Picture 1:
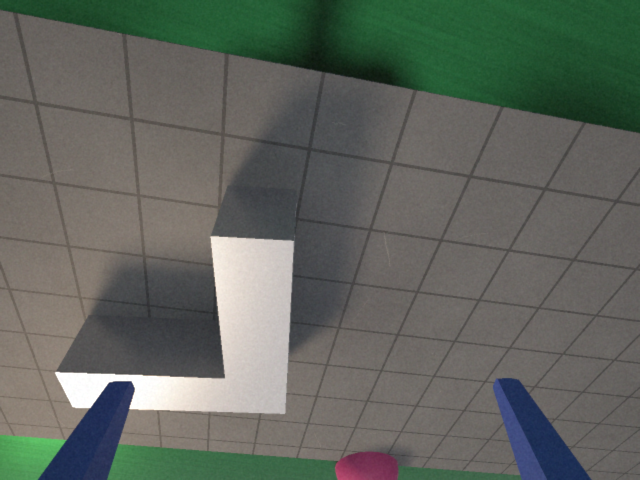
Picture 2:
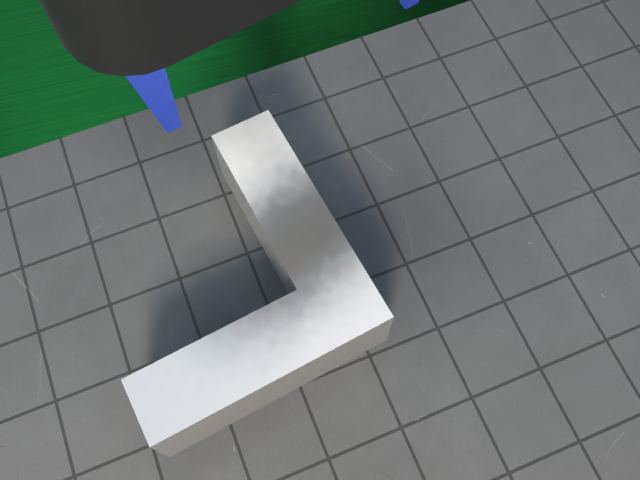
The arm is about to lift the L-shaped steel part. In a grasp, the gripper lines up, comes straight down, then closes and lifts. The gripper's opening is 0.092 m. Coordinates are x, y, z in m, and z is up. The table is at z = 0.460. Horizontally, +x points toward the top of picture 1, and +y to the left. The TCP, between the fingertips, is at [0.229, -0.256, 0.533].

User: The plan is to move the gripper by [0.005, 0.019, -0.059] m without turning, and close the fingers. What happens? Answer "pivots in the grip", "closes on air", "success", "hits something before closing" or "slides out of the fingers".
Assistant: pivots in the grip

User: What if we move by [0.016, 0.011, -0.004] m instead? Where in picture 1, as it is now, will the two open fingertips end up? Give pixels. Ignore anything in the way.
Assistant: [76, 331] and [461, 330]

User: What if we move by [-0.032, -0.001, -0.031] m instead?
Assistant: [190, 360] and [445, 359]

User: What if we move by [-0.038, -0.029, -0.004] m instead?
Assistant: [263, 442] and [551, 439]

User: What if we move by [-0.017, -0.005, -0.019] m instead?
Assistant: [185, 362] and [476, 360]

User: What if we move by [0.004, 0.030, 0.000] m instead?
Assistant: [7, 375] and [379, 373]
